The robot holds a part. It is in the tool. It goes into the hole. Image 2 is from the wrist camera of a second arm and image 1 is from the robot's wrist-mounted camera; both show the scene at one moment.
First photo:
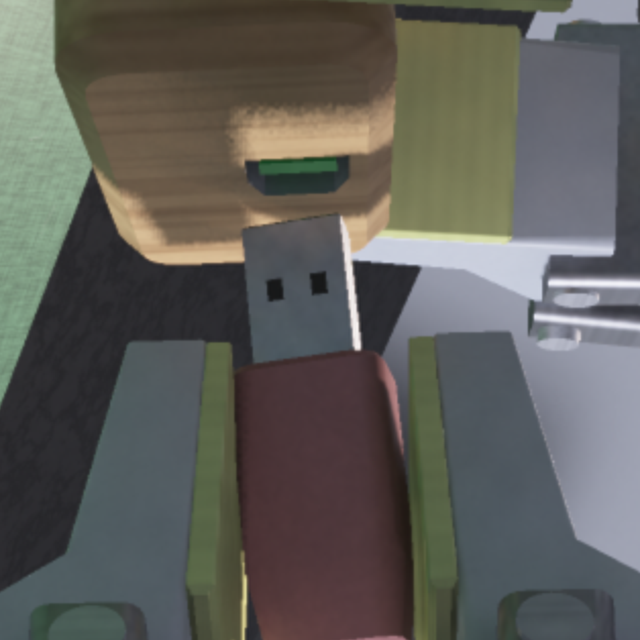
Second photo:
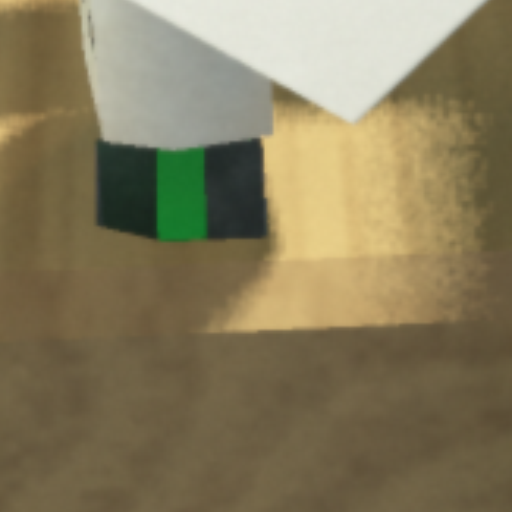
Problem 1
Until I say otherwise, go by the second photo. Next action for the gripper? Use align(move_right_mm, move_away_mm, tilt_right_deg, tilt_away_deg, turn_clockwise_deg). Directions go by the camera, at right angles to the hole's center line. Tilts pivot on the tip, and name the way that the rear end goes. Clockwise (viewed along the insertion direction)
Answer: align(0.0, -0.2, 0, 3, 9)
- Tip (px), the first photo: (298, 234)
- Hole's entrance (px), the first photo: (298, 176)
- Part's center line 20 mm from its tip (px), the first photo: (322, 472)
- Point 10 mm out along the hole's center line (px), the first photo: (303, 291)
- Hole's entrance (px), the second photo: (180, 178)
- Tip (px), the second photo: (175, 90)
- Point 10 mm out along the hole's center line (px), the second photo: (170, 5)
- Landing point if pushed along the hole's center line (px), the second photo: (180, 175)
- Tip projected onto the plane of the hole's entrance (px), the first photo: (296, 176)
